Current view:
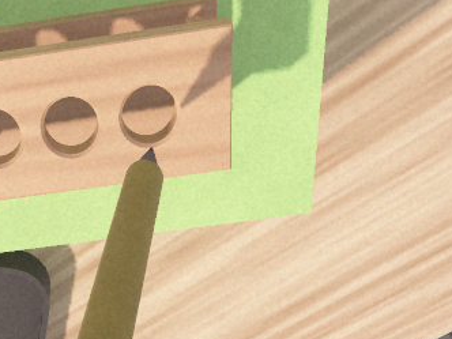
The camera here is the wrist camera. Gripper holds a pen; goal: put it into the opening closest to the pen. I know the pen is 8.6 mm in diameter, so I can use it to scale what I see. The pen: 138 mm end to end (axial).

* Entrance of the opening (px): (149, 116)
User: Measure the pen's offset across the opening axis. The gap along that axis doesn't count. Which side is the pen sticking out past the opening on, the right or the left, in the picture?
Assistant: left
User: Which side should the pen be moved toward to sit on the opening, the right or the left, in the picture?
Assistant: right
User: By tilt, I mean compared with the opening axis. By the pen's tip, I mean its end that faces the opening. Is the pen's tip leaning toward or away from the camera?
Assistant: It's leaning away from the camera.
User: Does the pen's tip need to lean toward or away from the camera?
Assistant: It needs to lean toward the camera.
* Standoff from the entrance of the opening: 10.8 mm
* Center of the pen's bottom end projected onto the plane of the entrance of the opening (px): (148, 133)
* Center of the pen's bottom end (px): (151, 149)
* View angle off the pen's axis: 19°
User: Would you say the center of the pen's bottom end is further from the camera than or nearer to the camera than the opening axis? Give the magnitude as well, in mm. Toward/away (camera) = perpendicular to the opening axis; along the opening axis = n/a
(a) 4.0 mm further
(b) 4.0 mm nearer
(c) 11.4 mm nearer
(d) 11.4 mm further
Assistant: a
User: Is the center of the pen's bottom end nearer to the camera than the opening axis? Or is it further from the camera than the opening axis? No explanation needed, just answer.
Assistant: Further
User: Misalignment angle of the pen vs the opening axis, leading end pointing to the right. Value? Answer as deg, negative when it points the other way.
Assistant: 9
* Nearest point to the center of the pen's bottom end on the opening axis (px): (153, 130)
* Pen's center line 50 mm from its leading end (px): (129, 240)
